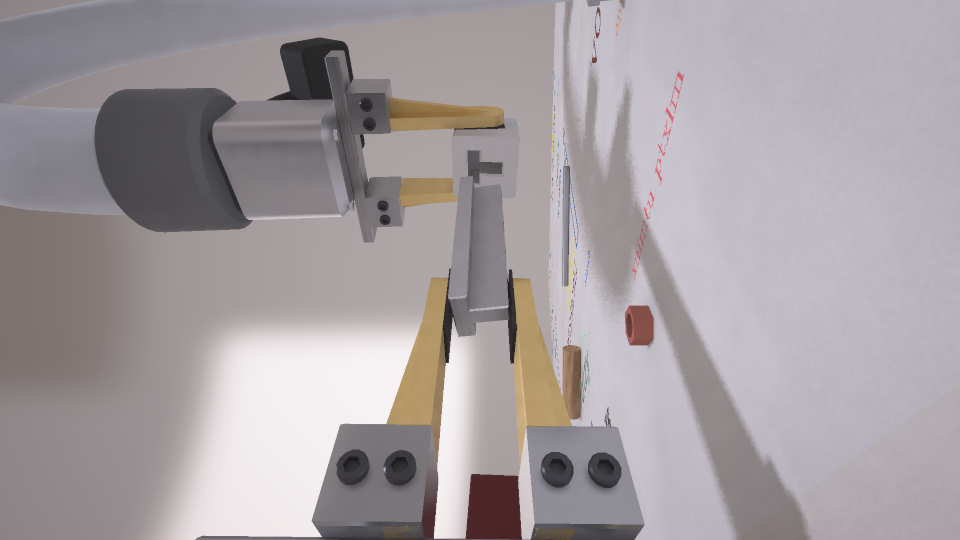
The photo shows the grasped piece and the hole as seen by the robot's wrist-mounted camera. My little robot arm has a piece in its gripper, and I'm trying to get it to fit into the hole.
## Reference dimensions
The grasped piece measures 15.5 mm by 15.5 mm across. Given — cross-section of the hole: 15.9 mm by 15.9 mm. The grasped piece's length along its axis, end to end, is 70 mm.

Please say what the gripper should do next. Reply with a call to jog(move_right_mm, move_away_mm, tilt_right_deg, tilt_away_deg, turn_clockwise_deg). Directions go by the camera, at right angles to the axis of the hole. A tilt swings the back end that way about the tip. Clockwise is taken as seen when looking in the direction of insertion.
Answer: jog(-0.1, 2.1, -3, 0, 8)
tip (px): x=482, y=191
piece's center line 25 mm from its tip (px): x=481, y=225
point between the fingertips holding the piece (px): x=480, y=286
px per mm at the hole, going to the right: 2.2
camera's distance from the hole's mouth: 19.2 cm
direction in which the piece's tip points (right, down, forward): [0.01, -0.63, 0.78]
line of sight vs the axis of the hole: 25 deg
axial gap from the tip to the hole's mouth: 2.6 cm
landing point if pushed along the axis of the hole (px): x=485, y=164
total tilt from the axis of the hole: 3 deg
